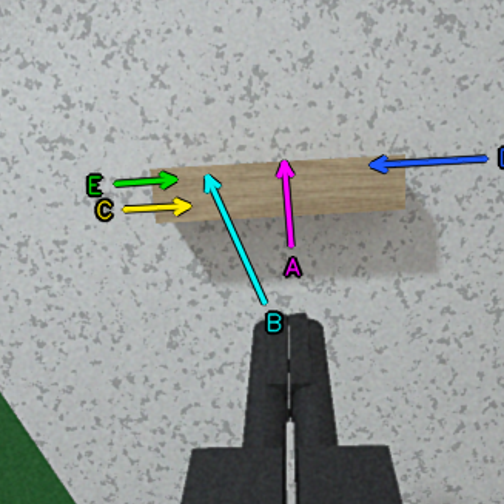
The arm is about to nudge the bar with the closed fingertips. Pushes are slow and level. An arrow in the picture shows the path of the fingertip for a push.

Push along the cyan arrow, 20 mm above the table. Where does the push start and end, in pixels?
From (264, 302) to (207, 177)

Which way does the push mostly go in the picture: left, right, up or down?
up

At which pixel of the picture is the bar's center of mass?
(279, 191)

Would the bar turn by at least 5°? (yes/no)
yes
